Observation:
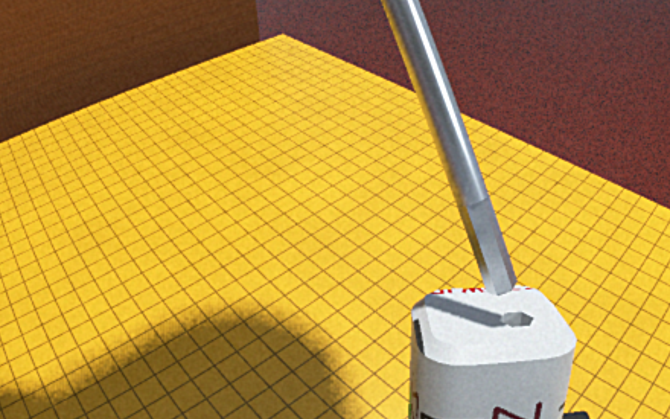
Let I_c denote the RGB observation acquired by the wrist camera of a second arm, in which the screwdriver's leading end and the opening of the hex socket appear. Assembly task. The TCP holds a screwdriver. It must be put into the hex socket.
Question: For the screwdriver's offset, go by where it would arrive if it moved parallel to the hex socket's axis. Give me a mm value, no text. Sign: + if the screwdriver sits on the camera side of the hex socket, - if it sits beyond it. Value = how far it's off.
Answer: 2
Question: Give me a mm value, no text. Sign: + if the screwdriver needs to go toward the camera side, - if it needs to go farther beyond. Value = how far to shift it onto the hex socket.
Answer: -2
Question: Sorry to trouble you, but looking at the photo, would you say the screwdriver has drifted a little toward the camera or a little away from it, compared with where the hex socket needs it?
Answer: toward
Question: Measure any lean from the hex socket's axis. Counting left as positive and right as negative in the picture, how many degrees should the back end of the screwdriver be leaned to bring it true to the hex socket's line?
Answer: -20°
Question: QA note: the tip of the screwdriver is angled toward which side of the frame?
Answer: Right
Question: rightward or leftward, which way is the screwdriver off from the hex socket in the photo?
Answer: leftward
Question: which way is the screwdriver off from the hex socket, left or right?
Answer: left
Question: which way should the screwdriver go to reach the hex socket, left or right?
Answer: right
